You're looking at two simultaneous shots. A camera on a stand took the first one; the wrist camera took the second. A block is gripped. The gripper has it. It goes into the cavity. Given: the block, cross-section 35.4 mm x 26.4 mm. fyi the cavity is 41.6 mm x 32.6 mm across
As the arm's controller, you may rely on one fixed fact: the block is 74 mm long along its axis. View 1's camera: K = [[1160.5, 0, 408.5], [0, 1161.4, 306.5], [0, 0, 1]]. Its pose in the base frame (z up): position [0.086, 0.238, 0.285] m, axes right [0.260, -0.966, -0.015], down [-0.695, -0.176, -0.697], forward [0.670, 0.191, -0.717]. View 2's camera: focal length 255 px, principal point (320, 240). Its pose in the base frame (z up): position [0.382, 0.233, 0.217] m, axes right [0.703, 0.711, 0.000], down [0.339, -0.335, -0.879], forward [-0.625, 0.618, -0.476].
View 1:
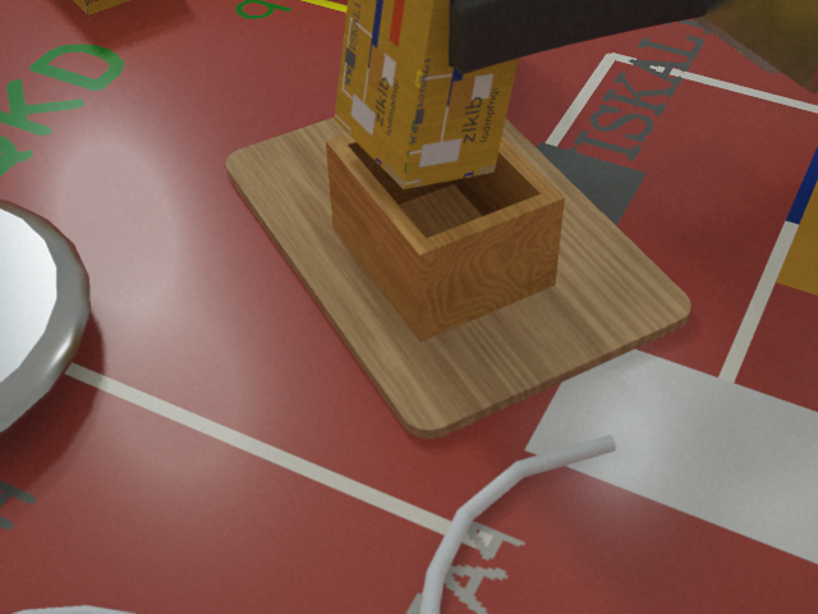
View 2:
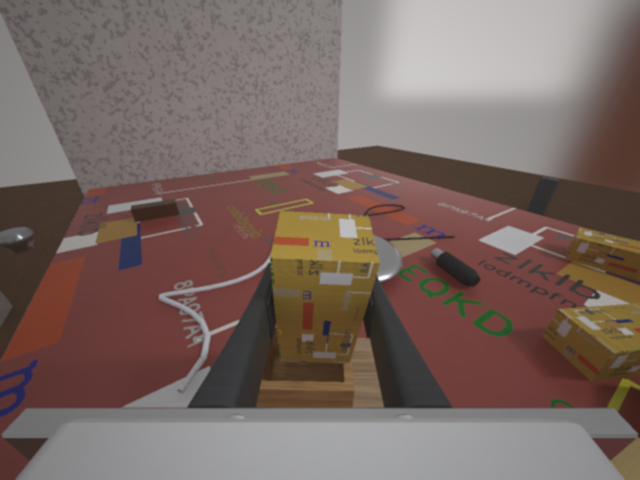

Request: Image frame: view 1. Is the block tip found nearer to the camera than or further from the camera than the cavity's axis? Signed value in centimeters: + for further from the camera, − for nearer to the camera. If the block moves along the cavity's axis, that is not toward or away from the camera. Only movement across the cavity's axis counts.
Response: 0.3
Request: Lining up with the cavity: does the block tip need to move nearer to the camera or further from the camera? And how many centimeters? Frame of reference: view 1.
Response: Nearer, 0.3 cm
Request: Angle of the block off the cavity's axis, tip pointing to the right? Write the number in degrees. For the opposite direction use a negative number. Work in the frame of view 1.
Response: -9
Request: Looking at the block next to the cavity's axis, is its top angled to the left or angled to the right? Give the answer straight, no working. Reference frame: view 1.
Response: Right
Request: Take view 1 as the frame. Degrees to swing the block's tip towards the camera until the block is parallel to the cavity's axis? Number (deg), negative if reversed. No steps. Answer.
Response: -9
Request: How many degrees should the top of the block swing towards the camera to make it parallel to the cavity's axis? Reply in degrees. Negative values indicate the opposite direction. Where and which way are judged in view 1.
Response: 9
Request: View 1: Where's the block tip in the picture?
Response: (412, 146)
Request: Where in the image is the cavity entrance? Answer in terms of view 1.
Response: (441, 168)
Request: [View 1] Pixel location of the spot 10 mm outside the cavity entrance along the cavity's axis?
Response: (441, 137)
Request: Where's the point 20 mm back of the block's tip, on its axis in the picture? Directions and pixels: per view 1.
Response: (424, 73)
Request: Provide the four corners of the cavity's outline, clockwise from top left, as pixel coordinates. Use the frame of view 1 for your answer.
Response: (347, 144), (455, 107), (540, 193), (426, 238)
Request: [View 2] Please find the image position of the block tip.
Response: (315, 338)
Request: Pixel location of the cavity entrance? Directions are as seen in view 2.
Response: (304, 352)
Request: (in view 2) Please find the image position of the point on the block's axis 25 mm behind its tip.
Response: (317, 312)
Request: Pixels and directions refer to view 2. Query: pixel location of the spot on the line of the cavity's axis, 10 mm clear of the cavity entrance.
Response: (303, 339)
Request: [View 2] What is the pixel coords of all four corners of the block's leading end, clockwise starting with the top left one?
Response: (285, 315), (345, 318), (349, 363), (279, 361)
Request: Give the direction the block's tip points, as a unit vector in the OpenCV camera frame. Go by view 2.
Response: [-0.06, 0.76, 0.65]
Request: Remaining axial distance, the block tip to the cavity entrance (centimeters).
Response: 0.5 cm
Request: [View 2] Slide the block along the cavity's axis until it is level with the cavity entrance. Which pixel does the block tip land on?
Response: (315, 344)
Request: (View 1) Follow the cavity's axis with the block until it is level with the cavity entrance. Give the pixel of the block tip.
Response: (413, 162)
